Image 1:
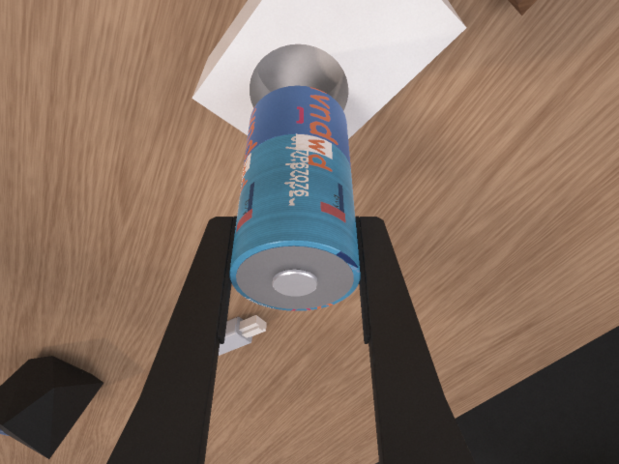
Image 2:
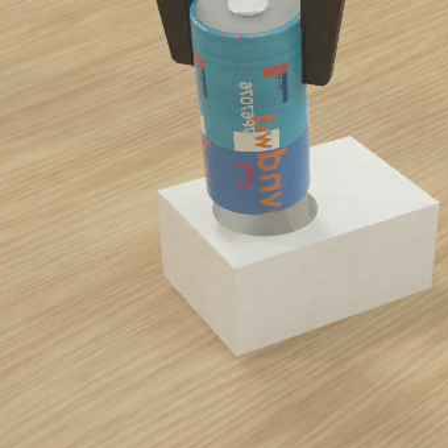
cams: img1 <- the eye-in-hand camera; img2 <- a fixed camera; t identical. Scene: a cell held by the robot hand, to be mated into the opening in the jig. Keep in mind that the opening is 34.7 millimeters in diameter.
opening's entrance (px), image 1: (298, 93)
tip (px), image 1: (298, 127)
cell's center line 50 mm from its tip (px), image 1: (295, 245)
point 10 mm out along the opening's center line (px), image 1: (298, 108)
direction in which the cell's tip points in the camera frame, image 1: [0.00, -0.78, 0.63]
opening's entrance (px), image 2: (265, 207)
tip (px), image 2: (258, 183)
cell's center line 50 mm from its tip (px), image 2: (250, 42)
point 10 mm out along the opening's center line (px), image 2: (264, 180)
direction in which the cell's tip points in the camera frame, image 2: [0.04, 0.71, 0.70]
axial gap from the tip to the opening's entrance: 12.2 mm
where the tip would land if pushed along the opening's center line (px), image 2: (258, 216)
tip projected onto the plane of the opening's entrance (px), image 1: (298, 109)

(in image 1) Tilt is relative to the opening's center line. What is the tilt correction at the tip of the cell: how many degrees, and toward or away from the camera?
7° away from the camera

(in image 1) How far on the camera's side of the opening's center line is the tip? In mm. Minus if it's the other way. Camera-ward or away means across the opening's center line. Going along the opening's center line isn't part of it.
-6.0

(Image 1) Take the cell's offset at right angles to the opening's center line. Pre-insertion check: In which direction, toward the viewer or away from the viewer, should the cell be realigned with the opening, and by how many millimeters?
Toward the viewer, 6.0 mm

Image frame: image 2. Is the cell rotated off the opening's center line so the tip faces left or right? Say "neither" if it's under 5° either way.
neither

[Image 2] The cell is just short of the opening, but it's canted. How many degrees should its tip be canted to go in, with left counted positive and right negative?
+2°

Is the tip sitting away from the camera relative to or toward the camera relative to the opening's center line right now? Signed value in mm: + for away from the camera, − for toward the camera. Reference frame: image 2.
-5.6
